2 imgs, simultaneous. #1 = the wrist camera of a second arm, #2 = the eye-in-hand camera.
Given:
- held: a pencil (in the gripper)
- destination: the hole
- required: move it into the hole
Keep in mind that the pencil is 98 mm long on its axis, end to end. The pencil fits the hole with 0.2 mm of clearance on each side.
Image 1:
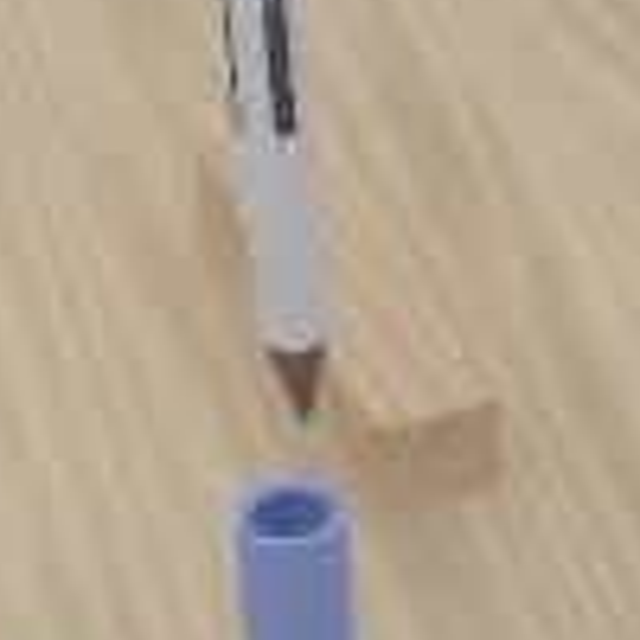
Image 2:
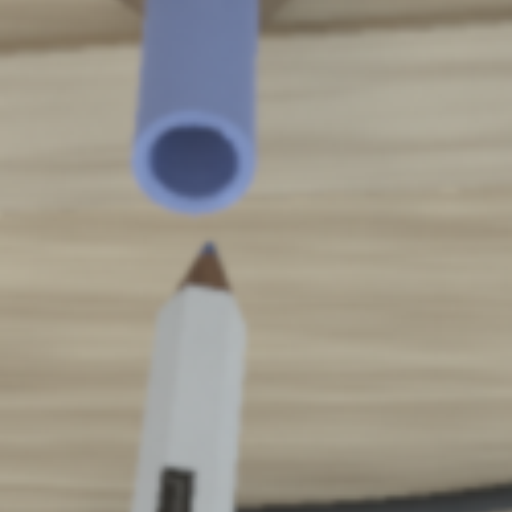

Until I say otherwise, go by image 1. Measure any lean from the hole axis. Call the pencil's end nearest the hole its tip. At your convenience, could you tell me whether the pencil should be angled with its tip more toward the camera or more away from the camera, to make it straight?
Toward

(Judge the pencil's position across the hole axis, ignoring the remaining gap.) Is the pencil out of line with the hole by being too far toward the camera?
No

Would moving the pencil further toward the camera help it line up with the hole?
Yes

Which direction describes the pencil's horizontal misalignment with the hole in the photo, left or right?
Right
